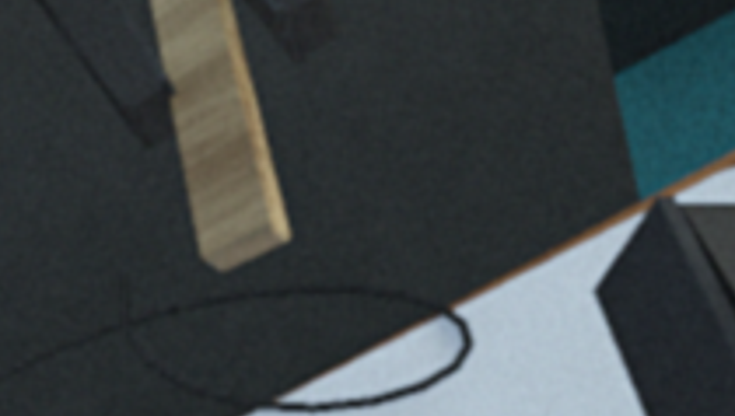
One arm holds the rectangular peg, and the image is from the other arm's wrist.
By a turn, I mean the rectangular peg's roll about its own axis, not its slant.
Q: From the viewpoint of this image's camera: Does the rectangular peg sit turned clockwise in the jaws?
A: No
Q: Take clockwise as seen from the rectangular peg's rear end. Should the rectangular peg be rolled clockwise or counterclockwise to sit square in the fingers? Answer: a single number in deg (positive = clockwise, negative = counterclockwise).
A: -15
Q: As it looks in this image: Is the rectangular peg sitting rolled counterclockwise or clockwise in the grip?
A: Counterclockwise
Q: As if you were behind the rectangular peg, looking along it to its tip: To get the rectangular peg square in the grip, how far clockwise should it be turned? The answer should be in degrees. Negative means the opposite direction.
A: -15
